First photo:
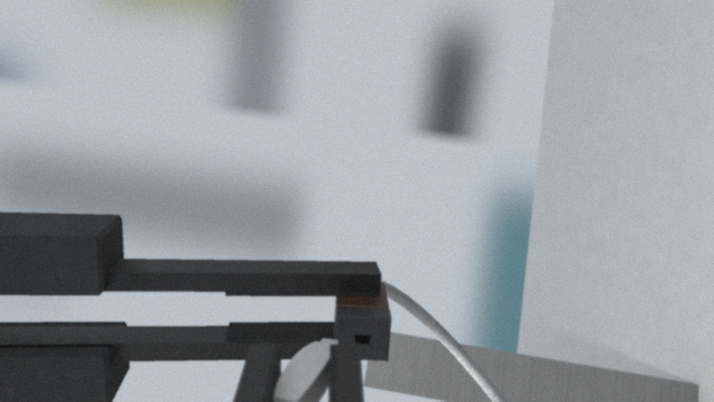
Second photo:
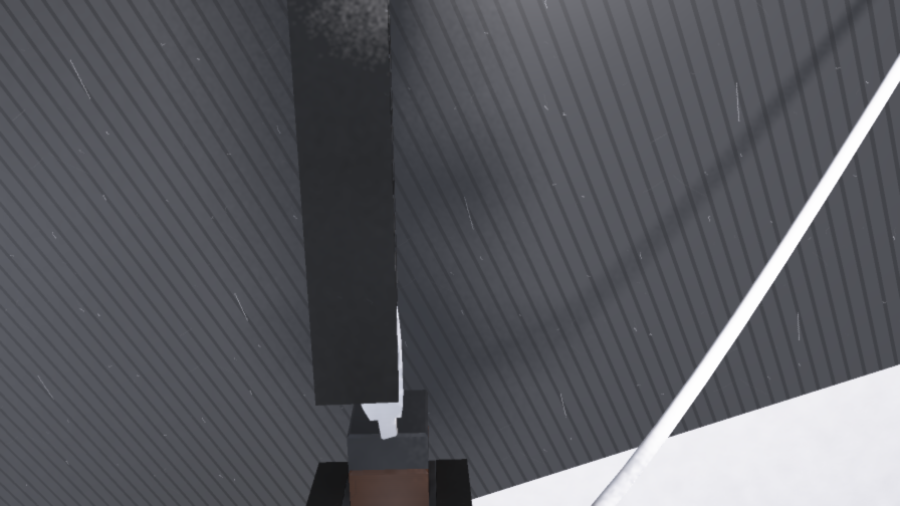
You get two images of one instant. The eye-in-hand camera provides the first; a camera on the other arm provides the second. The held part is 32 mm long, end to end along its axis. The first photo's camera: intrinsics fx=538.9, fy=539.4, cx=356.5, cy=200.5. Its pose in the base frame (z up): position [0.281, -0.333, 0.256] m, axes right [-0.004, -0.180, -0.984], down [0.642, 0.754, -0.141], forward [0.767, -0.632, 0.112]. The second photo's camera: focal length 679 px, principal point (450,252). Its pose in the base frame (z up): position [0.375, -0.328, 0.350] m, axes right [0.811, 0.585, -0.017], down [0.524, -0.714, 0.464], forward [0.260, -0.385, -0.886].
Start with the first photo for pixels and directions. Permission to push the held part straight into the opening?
Not yet. Swing the held part's rear end 15 degrees right and 6 degrees away from the camera, pivoting on its tip. Twist it 2 degrees clockwise, as seen from its rear end. Move the held part 8.0 mm right. Then push it straight in.
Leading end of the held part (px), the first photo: (331,342)
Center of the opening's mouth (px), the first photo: (362,339)
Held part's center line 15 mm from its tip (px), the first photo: (312,370)
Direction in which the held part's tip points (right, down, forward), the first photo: [0.24, -0.15, 0.96]
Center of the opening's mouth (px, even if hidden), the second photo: (389,410)
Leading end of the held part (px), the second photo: (389,430)
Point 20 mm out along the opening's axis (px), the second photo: (385,294)
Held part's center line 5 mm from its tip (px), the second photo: (385,406)
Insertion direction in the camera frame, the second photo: [0.00, 0.95, 0.30]
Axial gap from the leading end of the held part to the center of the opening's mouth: 1.4 mm
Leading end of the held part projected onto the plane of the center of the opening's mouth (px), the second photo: (390,438)
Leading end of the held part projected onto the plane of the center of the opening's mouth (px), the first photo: (331,340)
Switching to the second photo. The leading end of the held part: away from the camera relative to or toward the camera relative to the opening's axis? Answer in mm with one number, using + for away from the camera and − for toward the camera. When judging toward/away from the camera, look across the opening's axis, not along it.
-8.0
